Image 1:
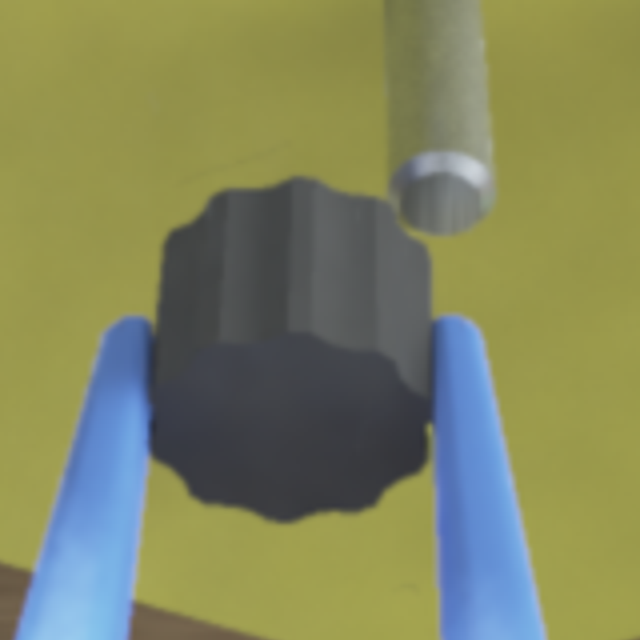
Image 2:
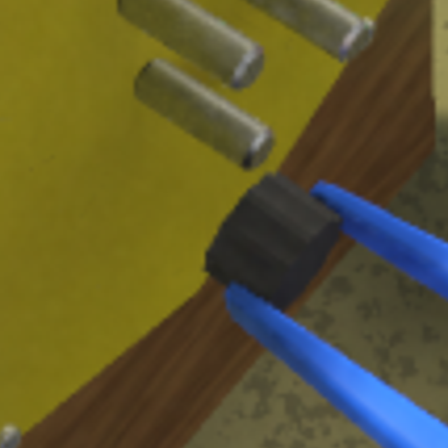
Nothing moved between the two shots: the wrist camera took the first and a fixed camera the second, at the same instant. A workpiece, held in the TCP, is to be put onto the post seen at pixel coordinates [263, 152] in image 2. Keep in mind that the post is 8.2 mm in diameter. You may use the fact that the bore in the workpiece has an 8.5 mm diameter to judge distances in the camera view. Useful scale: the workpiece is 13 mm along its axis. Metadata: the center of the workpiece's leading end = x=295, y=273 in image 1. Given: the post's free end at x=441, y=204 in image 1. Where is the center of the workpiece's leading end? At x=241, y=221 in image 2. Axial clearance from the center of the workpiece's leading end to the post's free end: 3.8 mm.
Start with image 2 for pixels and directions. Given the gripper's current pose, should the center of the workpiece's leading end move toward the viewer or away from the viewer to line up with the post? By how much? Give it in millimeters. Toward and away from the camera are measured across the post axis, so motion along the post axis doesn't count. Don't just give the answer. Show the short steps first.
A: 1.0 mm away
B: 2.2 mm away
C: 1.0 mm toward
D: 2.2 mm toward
Image 2: leading end at x=241, y=221, post at x=263, y=152
Image 1: leading end at x=295, y=273, post at x=441, y=204
Let g be the gap along the axis, d the offset away from image 2's camera, and s the offset downward in image 2
s ≈ 11.3 mm
In image 2 it looks 3.2 mm out along the axis: 0.94 g + 0.34 d = 3.2
In image 1 it looks 4.4 mm out along the axis: 0.67 g + 0.7 d + 0.23 s = 4.4
Solving: g = 3.8 mm, d = -1.0 mm
=> A
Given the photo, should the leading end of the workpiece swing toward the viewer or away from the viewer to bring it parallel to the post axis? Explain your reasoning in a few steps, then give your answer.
If it were straight, the workpiece would be seen about 70° from end-on
It's seen about 76° from end-on
Its tail end leans 76 - 70 = 6° away from the viewer, so its leading end points toward the viewer
=> Away
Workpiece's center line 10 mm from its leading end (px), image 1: x=291, y=389
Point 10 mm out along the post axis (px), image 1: x=446, y=304
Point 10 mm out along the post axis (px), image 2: x=311, y=184
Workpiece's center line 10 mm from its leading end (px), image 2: x=289, y=256
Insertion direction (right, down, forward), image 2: [-0.80, -0.51, 0.32]
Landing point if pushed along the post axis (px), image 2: x=223, y=209
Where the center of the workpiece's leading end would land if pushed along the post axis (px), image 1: x=296, y=236
